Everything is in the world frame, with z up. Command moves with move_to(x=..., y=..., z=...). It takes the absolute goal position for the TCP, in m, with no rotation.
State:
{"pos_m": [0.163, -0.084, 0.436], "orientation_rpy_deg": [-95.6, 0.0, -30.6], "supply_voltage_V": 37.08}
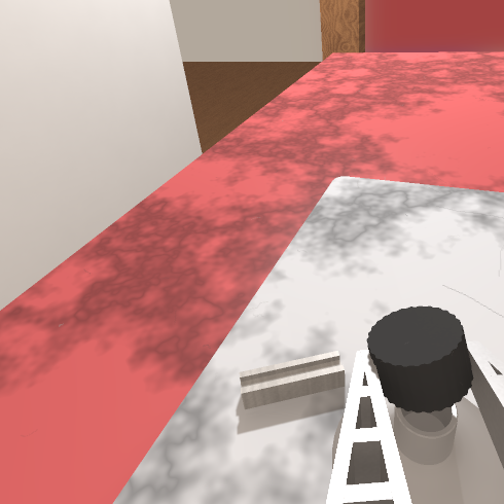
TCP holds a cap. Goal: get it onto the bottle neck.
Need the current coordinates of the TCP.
[0.163, -0.084, 0.436]
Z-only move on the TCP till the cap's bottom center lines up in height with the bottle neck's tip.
move_to(x=0.163, y=-0.084, z=0.426)
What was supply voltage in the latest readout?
37.08 V
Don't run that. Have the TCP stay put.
move_to(x=0.163, y=-0.084, z=0.436)
